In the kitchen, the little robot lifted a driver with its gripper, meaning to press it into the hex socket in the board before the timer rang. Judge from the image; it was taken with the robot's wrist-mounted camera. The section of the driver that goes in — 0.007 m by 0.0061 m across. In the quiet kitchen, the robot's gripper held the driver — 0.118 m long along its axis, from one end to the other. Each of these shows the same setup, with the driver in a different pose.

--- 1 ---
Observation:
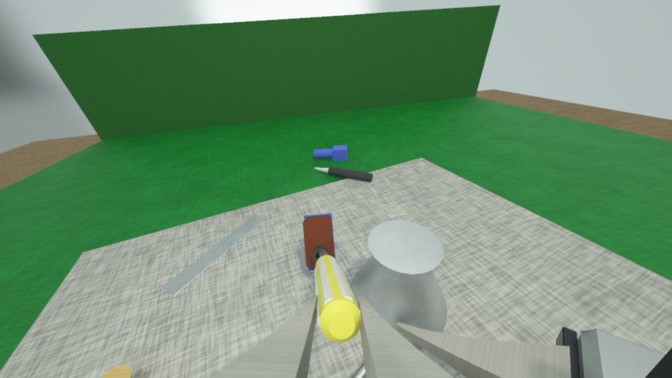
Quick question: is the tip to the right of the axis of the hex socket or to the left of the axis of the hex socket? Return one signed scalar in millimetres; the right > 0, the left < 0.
3
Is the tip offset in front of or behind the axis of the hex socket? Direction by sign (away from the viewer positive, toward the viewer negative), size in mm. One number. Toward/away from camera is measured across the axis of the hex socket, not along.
-4
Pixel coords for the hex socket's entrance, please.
(319, 256)
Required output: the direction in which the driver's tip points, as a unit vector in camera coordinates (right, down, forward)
[-0.09, 0.05, 0.99]
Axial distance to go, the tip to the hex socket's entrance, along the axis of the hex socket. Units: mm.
Unclear at this size: roughly 0 to 7 mm. A closer look would settle it.

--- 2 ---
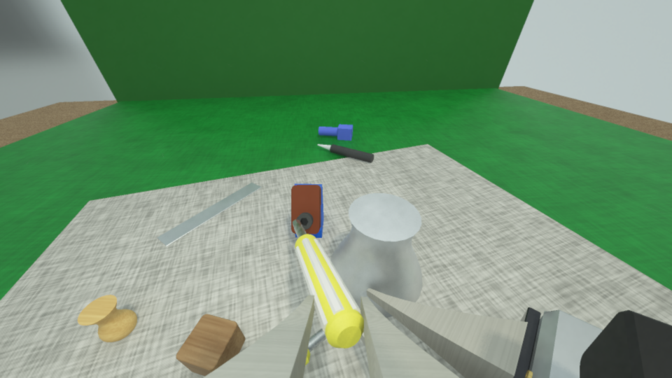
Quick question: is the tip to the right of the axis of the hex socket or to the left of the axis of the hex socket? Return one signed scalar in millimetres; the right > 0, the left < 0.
-5
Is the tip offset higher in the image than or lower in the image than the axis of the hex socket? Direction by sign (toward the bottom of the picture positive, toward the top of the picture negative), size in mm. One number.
-2
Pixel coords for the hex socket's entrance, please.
(304, 221)
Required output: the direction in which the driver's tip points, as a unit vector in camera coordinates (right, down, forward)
[-0.31, -0.23, 0.92]
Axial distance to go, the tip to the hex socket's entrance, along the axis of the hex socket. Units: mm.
Unclear from nearly end-on: roughly 0 to 19 mm. A look from the side would help.

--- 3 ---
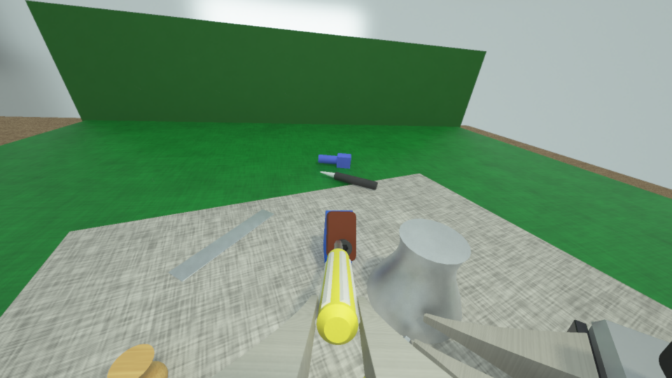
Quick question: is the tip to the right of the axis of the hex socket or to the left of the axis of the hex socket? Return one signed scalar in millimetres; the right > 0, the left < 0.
-6
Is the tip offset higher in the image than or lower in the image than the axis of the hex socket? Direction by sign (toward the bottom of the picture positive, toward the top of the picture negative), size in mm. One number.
-5
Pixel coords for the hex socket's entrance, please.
(344, 248)
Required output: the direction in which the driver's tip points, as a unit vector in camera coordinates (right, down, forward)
[0.04, -0.03, 1.00]
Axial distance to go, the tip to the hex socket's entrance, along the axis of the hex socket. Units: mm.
Unclear from nearly end-on: roughly 0 to 10 mm. A look from the side would help.
